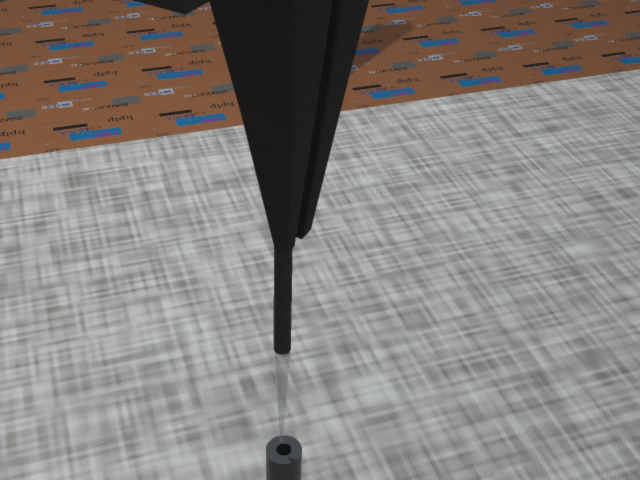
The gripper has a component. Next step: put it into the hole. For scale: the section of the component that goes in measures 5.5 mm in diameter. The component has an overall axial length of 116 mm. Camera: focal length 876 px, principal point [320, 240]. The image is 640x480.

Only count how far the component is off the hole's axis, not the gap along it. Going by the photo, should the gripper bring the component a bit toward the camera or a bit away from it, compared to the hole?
A bit away from the camera, 2 mm.
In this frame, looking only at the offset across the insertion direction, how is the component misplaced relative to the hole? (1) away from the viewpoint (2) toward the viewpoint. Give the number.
2
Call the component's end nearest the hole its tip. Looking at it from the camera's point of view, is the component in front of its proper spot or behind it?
front
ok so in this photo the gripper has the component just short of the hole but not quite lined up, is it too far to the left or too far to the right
too far to the left
